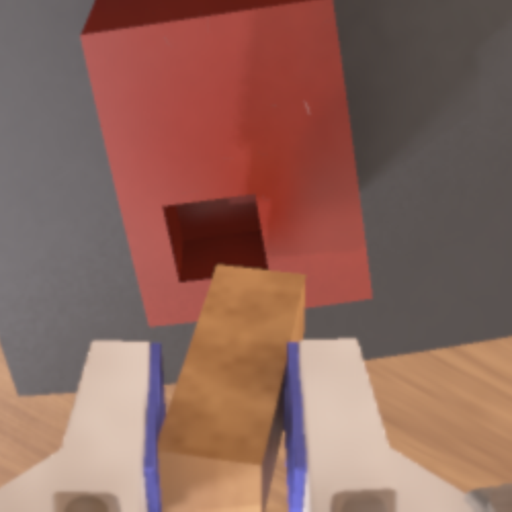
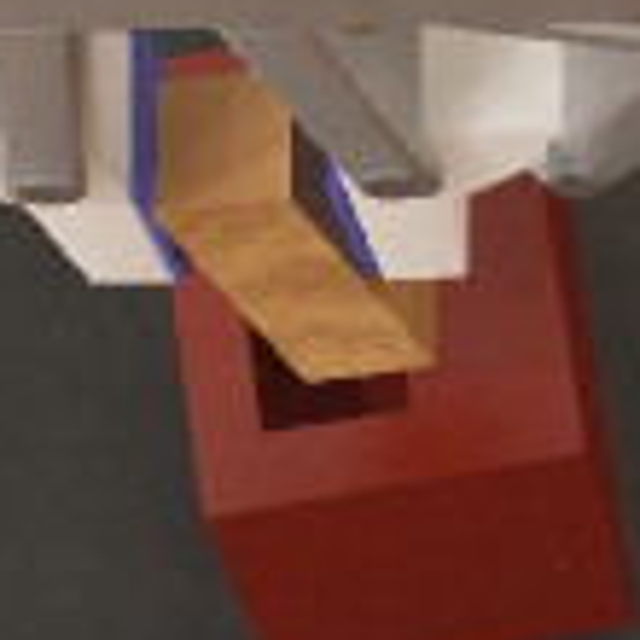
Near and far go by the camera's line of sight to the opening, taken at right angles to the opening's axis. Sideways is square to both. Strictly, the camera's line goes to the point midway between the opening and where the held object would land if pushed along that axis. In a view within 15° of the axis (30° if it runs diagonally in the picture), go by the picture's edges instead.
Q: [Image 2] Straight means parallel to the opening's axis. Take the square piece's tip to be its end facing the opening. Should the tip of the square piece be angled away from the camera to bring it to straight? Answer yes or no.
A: no
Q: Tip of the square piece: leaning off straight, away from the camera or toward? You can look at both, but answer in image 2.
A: Away
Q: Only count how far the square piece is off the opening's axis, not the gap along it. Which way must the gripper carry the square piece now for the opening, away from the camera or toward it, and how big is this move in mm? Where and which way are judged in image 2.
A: Away from the camera, 4.8 mm.
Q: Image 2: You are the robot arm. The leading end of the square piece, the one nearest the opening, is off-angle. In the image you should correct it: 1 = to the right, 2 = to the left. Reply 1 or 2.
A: 2
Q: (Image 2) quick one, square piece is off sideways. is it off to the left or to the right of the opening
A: to the right
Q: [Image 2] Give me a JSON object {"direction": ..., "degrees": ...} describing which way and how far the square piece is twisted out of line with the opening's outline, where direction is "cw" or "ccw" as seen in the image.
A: {"direction": "cw", "degrees": 9}
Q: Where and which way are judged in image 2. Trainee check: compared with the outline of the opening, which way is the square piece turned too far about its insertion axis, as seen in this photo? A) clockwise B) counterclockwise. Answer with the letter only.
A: A
